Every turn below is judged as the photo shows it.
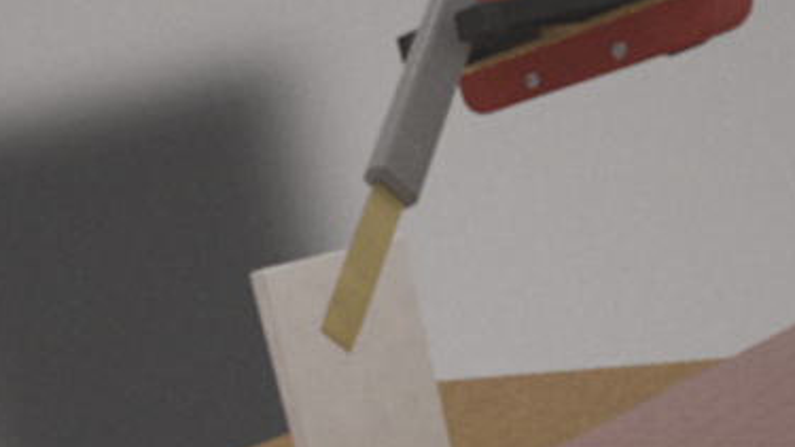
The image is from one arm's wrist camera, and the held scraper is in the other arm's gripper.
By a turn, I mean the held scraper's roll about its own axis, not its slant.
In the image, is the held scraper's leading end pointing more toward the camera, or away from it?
Toward
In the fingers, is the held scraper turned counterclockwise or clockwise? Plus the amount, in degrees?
Counterclockwise, 11.8 degrees
